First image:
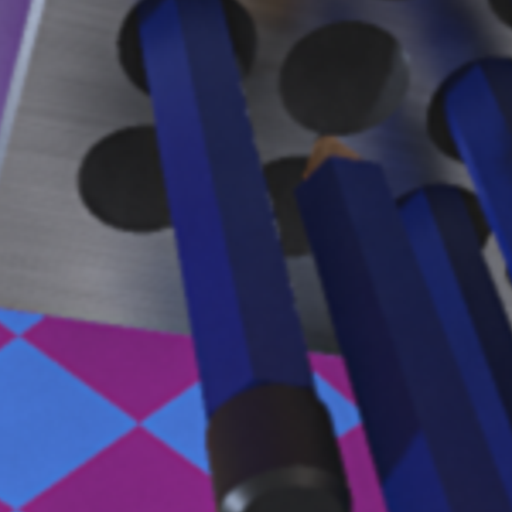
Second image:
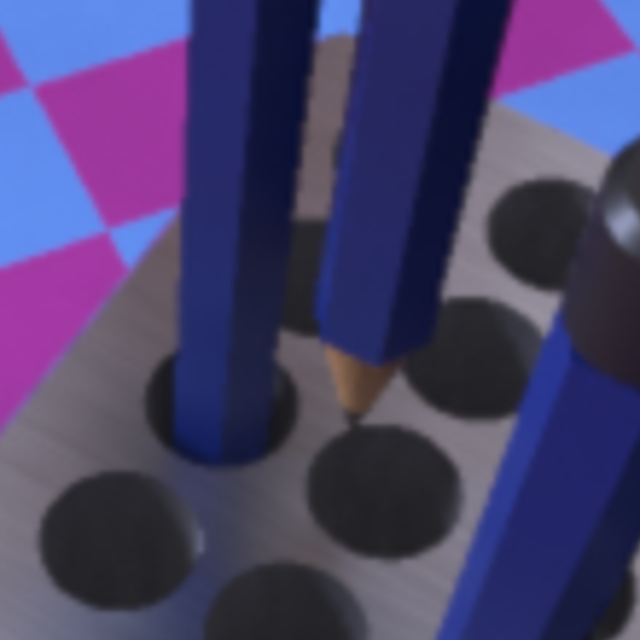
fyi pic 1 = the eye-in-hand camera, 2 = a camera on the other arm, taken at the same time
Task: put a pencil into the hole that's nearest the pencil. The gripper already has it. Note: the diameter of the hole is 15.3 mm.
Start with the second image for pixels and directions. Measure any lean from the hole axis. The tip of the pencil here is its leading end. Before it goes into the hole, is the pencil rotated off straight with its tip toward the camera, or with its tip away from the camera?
It's rotated with its tip toward the camera.

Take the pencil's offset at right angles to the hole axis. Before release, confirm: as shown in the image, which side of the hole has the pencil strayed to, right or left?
Left

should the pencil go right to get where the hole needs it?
yes
